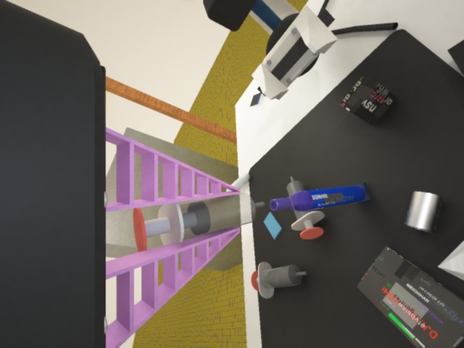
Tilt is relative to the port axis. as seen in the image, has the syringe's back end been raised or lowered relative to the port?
it's been lowered.

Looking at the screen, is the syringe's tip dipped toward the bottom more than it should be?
No

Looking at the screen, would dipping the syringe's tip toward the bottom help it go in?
Yes

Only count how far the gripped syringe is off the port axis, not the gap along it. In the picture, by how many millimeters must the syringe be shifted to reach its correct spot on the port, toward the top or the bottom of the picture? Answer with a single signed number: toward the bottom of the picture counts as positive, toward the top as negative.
+2 mm

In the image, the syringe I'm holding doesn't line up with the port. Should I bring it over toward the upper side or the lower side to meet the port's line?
lower

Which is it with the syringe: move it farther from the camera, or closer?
Move it closer to the camera, 7 mm.
